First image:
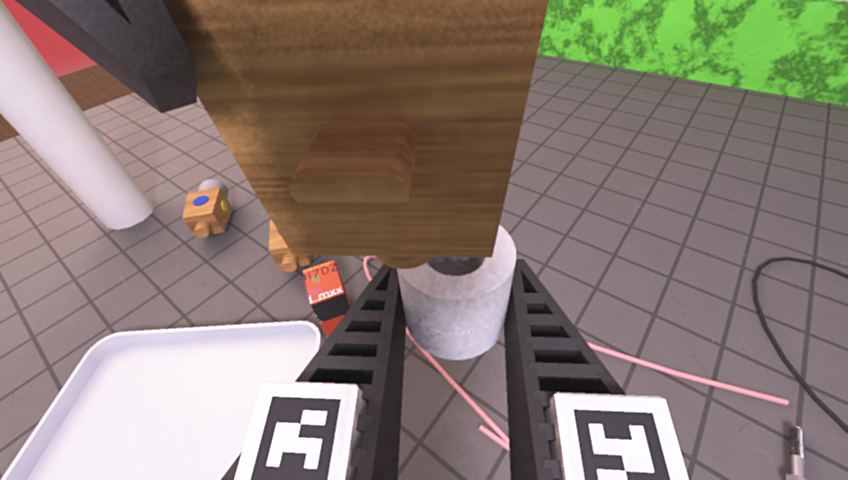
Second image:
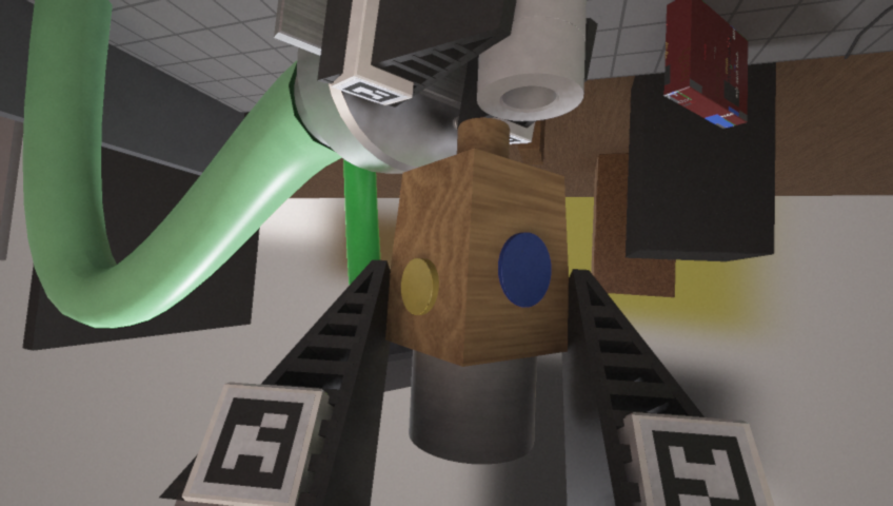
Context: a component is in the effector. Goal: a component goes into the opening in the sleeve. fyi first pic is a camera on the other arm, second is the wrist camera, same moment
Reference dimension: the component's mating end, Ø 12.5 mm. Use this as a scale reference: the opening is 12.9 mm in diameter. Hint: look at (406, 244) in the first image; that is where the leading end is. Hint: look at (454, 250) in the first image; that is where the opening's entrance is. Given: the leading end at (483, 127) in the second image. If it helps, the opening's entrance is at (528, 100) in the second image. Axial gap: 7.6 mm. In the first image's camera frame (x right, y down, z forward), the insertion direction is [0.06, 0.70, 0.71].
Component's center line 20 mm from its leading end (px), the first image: (394, 150)
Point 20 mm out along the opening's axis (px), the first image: (455, 170)
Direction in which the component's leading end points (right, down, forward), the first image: [0.05, 0.70, 0.71]
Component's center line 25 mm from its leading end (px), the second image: (479, 231)
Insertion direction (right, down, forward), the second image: [0.05, -1.00, 0.06]
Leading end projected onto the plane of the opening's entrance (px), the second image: (485, 96)
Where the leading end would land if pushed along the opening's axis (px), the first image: (409, 270)
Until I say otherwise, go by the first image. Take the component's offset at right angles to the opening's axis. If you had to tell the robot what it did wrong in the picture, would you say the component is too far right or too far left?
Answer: I'd say it's too far left.
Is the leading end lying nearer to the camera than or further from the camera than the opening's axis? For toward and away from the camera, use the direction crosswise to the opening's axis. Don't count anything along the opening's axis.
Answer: Nearer
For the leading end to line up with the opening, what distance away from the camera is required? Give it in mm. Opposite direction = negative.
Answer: 5
